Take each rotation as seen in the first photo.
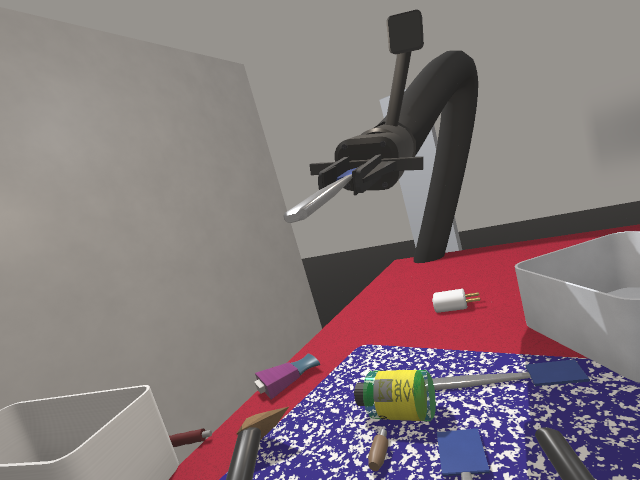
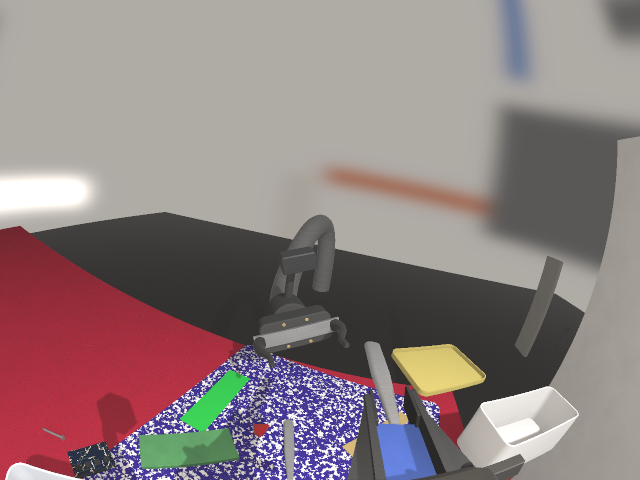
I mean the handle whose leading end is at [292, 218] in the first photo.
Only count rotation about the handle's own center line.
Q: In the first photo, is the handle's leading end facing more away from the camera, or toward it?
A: toward

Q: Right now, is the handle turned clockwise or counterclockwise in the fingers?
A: counterclockwise
